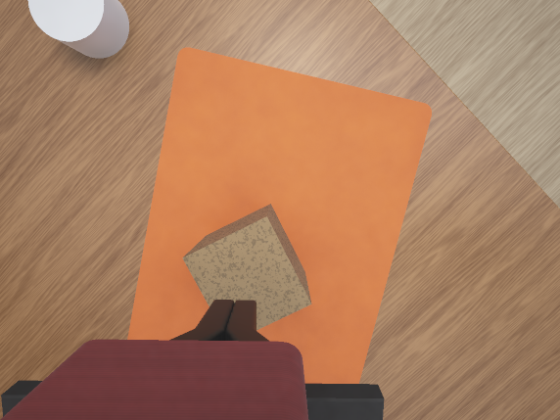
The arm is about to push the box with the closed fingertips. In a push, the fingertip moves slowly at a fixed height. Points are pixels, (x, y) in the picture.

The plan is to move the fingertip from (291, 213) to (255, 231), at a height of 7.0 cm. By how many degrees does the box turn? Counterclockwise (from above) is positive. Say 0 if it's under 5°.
19
